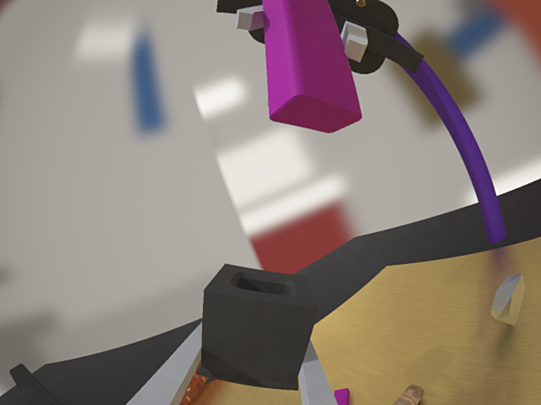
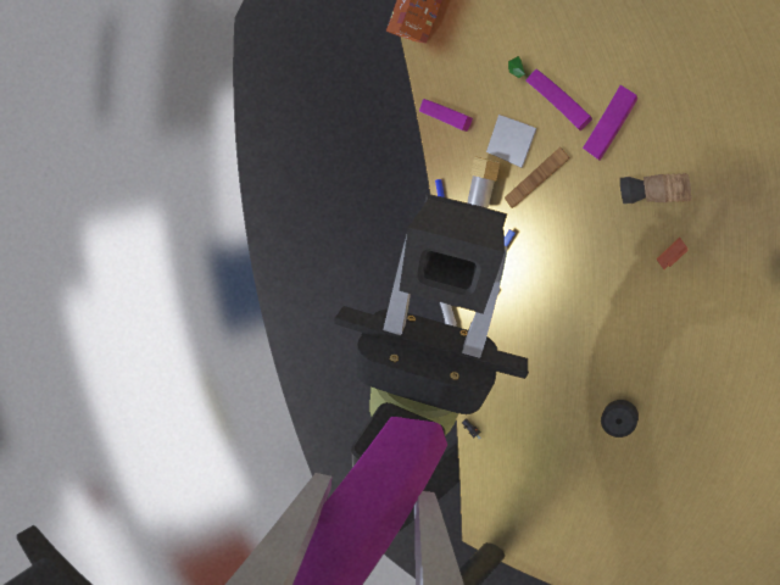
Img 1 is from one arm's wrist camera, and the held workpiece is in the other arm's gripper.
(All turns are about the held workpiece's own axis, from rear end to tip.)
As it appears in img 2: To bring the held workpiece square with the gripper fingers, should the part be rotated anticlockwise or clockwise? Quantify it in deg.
Clockwise, 28°
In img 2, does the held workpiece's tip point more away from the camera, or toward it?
Away
